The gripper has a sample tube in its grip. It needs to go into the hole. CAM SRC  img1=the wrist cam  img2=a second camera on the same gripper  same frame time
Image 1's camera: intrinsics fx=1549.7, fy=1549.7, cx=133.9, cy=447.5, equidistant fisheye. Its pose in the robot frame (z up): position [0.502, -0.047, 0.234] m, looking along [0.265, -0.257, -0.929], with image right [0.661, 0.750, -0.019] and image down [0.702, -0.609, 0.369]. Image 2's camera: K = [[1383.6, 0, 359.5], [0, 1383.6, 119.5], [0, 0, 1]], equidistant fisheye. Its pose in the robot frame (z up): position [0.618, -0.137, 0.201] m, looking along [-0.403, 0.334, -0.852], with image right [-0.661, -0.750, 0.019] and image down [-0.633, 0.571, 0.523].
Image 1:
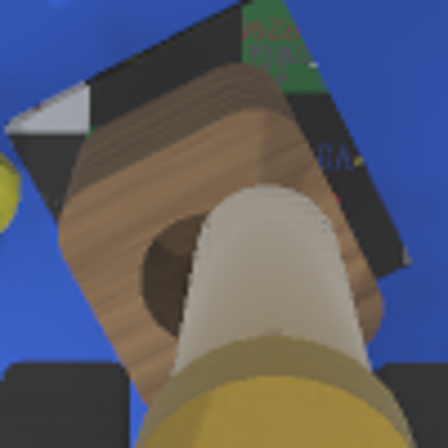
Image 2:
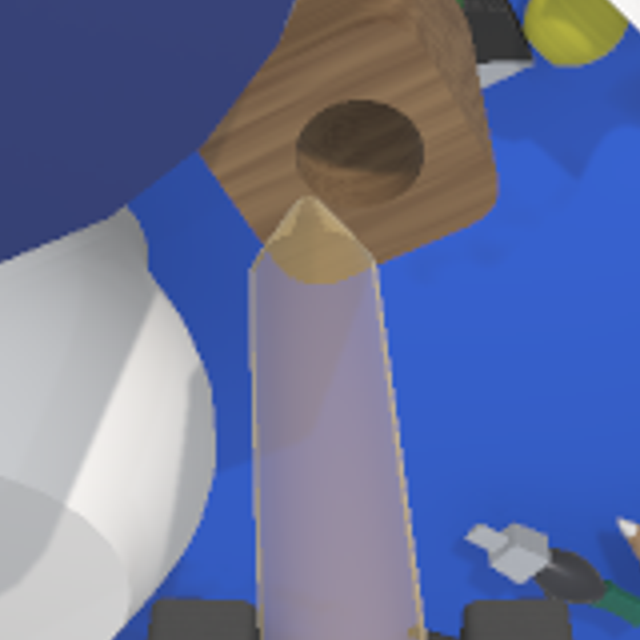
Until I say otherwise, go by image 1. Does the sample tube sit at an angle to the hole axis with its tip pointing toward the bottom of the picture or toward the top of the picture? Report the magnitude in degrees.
Down, 3°

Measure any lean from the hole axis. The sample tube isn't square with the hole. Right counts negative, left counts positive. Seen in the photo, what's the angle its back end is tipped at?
3°

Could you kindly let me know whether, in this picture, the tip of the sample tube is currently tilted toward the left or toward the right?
The tip is tilted toward the right.

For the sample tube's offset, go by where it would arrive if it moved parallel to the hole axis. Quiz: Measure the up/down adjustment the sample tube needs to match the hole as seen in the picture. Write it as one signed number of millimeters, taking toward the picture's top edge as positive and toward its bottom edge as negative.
-7 mm

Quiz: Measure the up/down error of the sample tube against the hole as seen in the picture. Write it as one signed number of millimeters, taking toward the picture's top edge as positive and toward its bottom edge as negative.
+7 mm
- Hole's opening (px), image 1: (208, 280)
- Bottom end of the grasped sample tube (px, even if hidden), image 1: (266, 231)
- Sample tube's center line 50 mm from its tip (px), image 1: (270, 340)
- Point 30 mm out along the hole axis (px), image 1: (216, 358)
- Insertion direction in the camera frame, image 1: [0.02, -0.37, 0.93]
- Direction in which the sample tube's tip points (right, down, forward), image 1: [0.08, -0.32, 0.94]
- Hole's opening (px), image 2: (359, 155)
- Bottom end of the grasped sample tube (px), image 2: (308, 208)
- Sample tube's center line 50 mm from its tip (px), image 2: (331, 507)
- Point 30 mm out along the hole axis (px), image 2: (364, 303)
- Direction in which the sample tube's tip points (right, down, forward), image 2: [-0.08, -0.56, 0.82]
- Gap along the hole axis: 2 mm
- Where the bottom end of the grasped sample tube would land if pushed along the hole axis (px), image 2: (308, 198)
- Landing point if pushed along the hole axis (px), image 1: (265, 227)

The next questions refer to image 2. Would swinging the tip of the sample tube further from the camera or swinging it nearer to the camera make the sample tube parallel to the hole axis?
Further

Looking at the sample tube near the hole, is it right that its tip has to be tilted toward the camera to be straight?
No
